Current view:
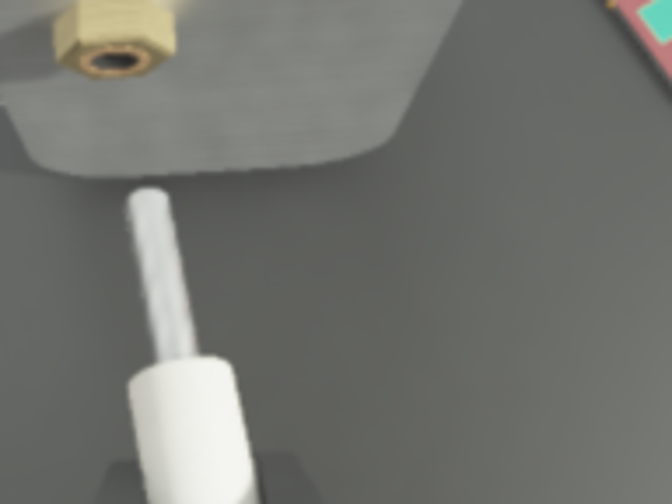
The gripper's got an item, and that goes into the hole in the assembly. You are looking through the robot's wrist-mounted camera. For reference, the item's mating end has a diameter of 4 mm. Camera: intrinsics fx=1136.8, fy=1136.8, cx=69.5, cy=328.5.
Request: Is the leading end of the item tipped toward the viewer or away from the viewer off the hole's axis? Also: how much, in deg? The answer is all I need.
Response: Away, 15 degrees
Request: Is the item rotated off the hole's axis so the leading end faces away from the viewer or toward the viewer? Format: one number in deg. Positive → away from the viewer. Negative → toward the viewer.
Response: 15
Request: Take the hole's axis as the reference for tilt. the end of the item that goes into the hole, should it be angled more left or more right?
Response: right
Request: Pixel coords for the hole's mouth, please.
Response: [115, 61]
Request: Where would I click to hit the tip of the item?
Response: [144, 196]
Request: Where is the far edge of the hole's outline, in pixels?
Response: [115, 70]
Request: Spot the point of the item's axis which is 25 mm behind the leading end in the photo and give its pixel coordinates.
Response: [194, 457]
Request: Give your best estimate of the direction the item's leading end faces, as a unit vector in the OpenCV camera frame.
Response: [-0.14, -0.91, 0.40]
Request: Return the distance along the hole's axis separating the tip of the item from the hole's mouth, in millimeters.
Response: 13.1 mm
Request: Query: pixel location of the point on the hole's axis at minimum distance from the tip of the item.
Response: [120, 197]
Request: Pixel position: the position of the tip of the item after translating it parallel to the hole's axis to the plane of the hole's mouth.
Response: [138, 60]
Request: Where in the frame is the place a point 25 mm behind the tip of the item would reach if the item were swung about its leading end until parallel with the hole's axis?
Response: [156, 472]
